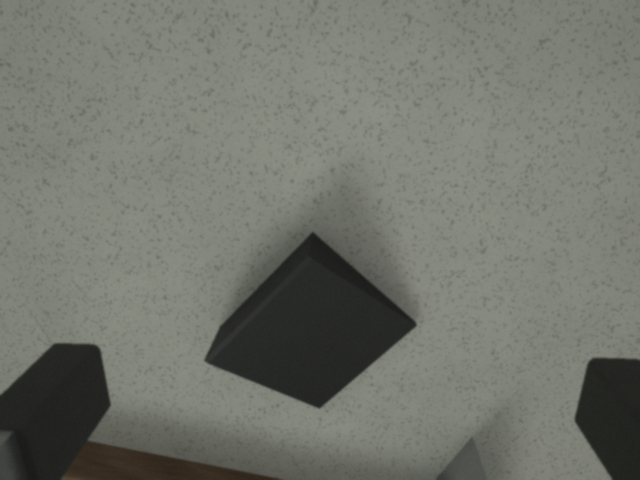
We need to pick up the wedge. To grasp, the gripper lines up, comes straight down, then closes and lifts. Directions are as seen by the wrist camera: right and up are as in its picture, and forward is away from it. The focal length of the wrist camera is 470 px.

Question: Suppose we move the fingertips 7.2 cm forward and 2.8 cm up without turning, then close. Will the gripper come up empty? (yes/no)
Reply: yes

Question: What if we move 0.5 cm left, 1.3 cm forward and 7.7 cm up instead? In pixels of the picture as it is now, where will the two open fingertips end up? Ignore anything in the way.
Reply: (111, 43) and (530, 42)

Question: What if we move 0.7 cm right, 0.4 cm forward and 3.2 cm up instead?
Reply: (145, 228) and (599, 236)
